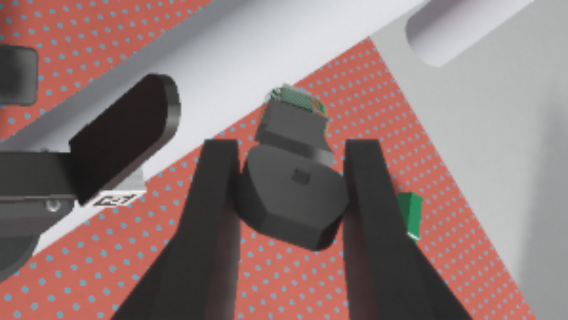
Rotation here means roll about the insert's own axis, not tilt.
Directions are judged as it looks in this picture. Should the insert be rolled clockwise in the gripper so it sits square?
No
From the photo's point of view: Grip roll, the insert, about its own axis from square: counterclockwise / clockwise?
Clockwise
